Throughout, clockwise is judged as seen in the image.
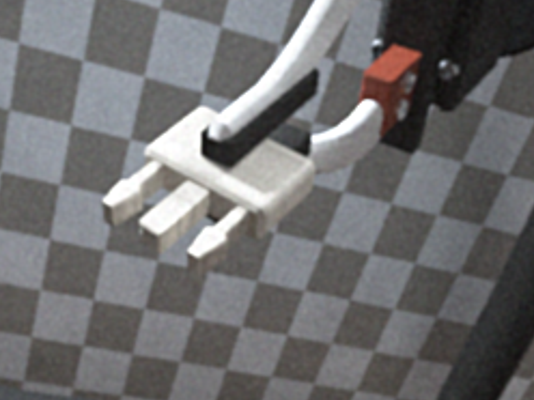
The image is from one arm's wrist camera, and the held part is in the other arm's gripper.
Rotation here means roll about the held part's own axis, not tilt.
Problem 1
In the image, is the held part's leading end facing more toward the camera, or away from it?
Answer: Toward
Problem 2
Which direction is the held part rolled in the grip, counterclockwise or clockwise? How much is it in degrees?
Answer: Clockwise, 5°
